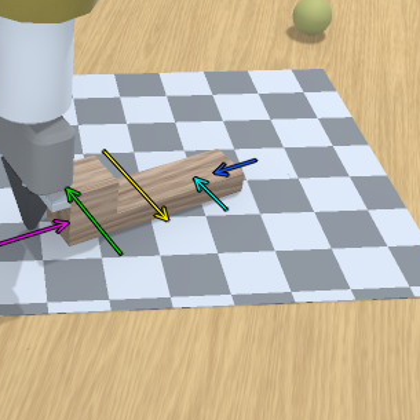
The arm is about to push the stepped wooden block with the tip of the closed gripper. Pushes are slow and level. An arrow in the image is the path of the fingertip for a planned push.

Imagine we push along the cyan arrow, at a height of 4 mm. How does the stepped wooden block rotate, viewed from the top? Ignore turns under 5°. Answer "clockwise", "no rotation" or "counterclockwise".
counterclockwise
